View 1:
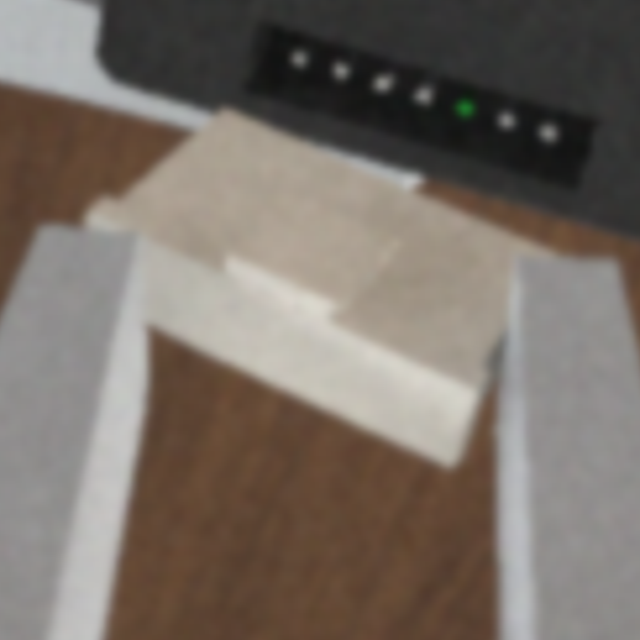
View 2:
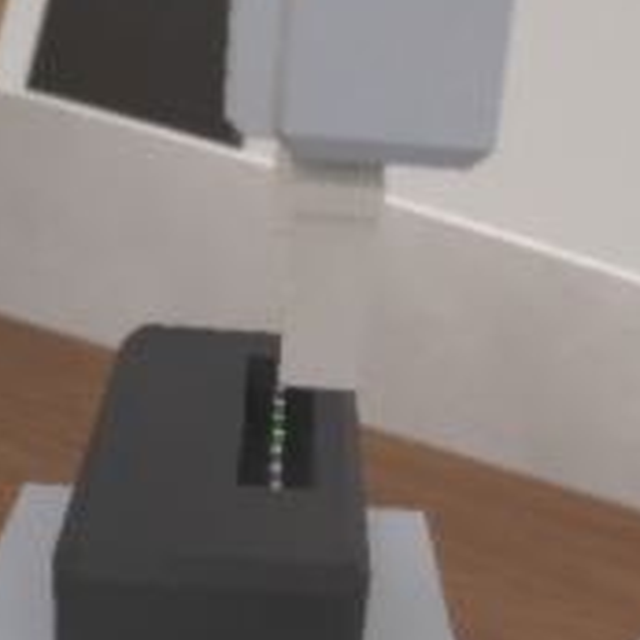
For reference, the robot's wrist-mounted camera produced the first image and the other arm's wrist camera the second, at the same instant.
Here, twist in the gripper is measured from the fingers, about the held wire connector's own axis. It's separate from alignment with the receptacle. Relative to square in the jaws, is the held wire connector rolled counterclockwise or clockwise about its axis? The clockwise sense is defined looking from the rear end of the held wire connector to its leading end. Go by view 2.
clockwise
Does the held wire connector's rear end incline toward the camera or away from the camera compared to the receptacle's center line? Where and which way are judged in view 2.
toward
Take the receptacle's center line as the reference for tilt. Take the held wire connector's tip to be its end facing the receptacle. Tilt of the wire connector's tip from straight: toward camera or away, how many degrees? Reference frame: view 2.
Away, 11.4°
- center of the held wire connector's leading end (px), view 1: (380,211)
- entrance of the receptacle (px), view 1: (418,106)
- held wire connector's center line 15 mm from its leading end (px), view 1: (276,328)
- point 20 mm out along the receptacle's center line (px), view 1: (350,268)
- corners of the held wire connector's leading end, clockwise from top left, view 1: (226,105), (559,252), (537,319), (212,173)
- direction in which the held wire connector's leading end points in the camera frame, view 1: [0.39, -0.41, 0.82]
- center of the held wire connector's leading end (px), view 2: (320,300)
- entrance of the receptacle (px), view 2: (279,415)
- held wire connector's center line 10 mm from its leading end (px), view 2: (331,183)
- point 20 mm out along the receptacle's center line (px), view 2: (298,171)
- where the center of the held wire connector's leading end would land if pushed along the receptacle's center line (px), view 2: (310,417)
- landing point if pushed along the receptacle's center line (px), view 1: (412,135)
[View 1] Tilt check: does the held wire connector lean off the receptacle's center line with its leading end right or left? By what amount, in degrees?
right, 11.3°
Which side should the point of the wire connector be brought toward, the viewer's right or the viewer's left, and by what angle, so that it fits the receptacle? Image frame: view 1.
The viewer's left, 11.3°
